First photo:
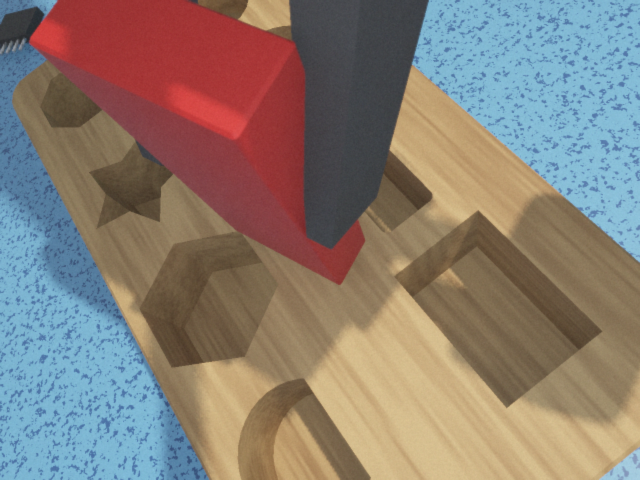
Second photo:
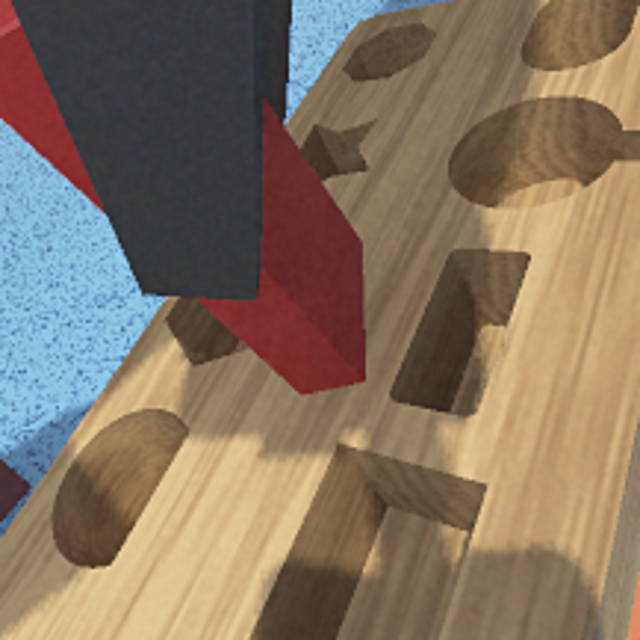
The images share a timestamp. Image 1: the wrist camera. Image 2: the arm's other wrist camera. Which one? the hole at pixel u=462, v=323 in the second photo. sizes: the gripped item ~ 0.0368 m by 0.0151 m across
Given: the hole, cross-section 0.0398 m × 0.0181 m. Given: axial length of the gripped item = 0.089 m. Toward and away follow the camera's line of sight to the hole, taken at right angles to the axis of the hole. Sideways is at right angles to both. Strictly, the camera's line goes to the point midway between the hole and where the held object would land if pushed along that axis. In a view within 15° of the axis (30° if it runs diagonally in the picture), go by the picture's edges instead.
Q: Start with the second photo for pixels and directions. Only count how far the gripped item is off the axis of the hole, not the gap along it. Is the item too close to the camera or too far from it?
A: Too far
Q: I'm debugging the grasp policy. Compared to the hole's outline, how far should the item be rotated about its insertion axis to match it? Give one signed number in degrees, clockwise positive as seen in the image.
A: 23°
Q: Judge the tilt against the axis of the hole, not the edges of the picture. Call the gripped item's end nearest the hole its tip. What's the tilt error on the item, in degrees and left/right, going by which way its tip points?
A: 4° right
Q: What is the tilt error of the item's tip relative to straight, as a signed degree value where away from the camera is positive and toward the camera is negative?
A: +5°
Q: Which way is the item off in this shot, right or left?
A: It's off to the left.
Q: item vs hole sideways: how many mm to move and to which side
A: 22.8 mm, right
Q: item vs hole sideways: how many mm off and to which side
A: 22.8 mm, left
